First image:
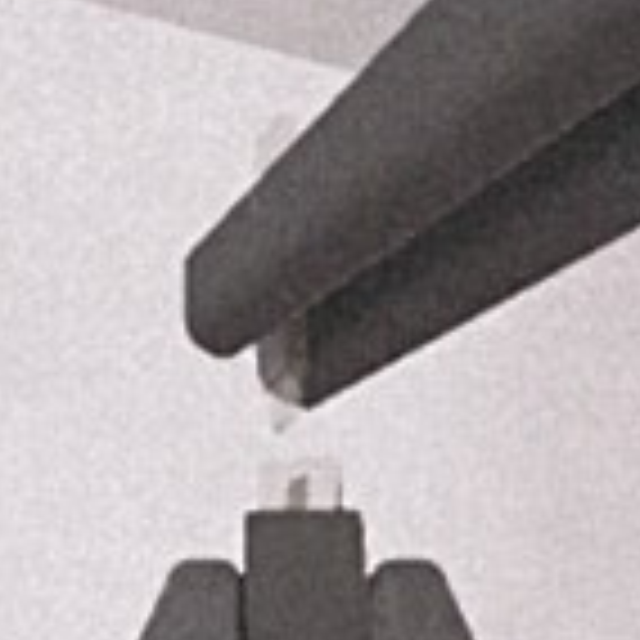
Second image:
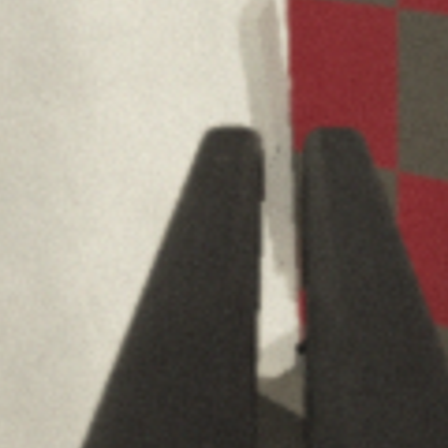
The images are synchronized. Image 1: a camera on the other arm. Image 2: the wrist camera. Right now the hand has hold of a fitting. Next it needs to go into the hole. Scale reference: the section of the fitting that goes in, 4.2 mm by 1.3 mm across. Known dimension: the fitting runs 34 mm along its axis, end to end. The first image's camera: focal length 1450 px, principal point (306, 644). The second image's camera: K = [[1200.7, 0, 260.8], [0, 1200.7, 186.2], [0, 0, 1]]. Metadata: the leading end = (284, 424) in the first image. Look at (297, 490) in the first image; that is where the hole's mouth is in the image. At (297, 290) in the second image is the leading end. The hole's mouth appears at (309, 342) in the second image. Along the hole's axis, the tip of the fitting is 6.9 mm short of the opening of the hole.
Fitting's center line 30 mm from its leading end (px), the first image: (276, 164)
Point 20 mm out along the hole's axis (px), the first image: (287, 325)
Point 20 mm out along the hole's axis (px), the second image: (306, 183)
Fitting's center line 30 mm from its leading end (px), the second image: (261, 46)
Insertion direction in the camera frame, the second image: [0.03, 0.89, 0.46]
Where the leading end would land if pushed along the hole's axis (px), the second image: (298, 343)
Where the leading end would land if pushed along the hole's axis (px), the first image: (287, 484)
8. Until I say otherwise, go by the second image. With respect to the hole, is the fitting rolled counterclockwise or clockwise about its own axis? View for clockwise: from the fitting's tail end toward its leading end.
Counterclockwise
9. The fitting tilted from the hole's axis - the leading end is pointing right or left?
Right
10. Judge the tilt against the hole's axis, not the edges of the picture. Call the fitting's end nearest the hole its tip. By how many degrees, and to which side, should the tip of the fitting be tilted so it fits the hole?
5° to the left
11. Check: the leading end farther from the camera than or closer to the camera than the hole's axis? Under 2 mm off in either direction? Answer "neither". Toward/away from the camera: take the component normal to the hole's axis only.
neither
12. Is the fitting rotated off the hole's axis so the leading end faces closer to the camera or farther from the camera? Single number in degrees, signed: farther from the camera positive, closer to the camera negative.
7
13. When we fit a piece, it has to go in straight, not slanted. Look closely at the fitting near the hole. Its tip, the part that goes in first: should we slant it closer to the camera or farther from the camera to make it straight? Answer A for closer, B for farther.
A
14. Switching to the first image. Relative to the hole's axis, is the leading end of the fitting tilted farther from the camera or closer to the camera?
Farther
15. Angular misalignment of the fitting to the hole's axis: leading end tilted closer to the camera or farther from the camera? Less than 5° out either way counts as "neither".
Farther
